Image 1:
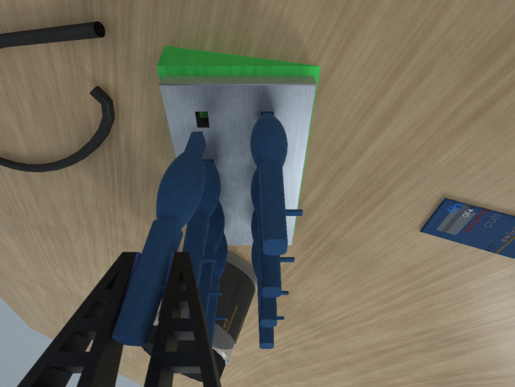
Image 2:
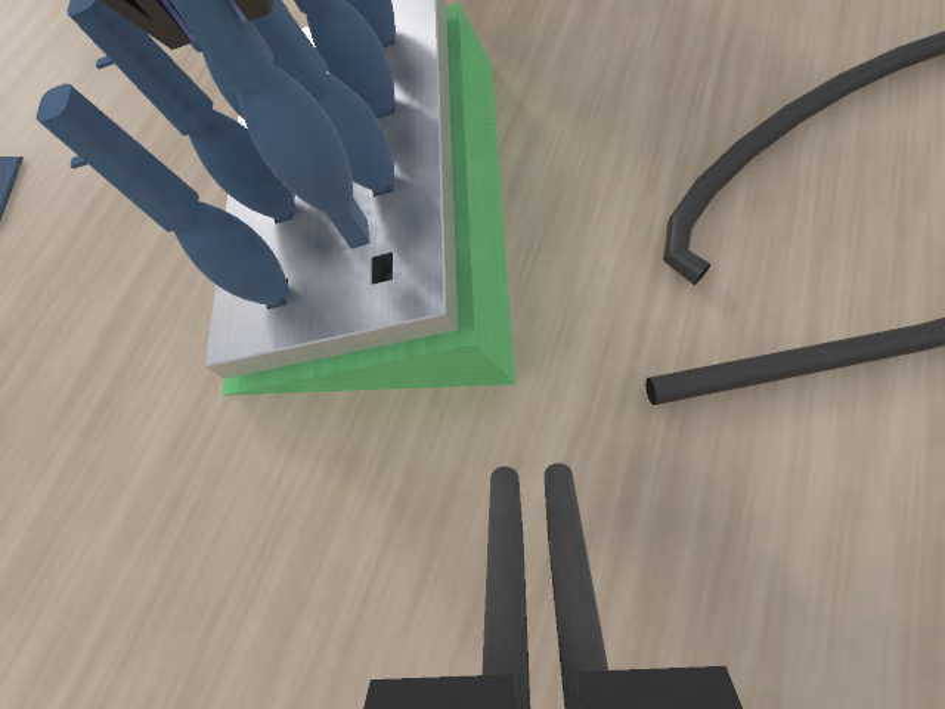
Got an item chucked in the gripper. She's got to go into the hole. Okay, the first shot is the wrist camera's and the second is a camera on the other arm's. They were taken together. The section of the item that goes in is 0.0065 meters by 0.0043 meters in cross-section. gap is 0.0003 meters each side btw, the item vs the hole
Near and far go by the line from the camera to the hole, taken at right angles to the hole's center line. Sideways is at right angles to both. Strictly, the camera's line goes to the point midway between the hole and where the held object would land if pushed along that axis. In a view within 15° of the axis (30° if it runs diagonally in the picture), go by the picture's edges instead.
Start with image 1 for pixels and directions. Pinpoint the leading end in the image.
(199, 138)

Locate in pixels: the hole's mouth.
(202, 119)

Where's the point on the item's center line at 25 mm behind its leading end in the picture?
(184, 182)

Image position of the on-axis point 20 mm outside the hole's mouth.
(195, 148)

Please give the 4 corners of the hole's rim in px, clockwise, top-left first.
(195, 112), (207, 112), (209, 127), (197, 127)

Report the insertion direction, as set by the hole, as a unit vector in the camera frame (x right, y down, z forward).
[0.00, -0.70, 0.72]

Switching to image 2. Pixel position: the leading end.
(359, 235)

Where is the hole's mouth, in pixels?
(382, 268)

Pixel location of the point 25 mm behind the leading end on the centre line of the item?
(305, 153)

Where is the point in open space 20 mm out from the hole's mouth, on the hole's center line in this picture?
(338, 217)

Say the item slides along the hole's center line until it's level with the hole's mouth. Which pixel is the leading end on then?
(382, 261)

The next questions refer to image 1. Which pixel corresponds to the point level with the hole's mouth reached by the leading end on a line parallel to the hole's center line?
(202, 123)

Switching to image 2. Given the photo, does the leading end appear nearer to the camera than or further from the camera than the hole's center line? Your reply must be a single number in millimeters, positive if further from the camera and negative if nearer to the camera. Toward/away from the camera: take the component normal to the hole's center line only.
+1

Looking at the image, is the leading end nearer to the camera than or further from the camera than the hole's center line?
further

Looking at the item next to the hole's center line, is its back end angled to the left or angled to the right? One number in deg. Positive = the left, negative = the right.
-5

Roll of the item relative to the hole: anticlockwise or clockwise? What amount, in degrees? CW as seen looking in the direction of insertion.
anticlockwise, 8 degrees

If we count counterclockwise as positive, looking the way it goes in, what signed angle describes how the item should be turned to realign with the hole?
-8°

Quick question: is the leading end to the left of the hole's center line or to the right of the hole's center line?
right

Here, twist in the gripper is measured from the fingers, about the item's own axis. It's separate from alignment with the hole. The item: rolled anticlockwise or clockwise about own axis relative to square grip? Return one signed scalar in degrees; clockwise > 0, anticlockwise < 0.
-8

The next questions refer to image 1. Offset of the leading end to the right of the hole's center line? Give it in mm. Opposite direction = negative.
0
